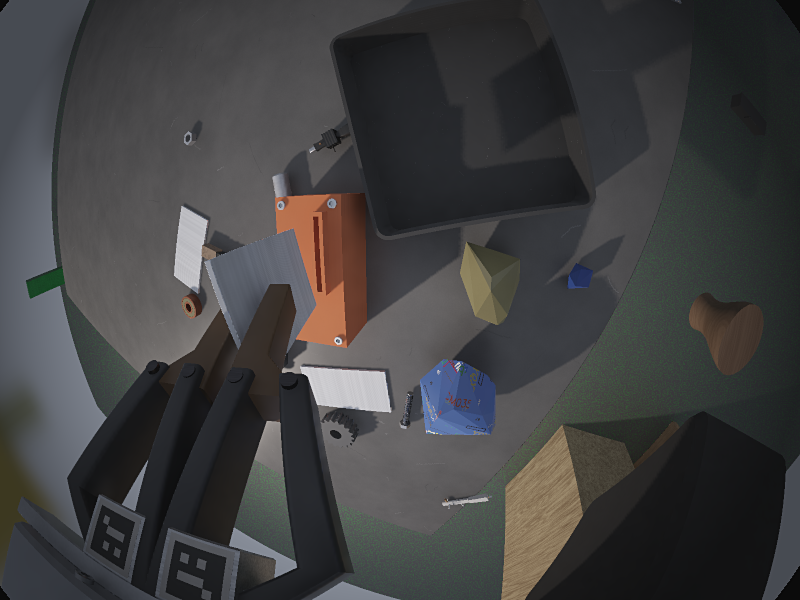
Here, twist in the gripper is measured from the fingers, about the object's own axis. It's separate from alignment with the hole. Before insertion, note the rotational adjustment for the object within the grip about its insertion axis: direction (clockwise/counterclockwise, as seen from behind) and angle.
Clockwise, 13.1°
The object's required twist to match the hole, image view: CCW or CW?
CW
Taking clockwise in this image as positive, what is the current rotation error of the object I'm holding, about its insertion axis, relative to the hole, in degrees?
-13.9°
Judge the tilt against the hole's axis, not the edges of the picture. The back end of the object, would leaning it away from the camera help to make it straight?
Yes
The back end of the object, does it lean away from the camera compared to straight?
No
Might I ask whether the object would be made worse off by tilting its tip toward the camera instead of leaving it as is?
No
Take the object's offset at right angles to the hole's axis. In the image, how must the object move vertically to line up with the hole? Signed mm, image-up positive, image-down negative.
+3.2 mm
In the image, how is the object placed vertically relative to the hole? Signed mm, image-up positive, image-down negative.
-3.2 mm
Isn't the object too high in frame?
No
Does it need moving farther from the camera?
No.
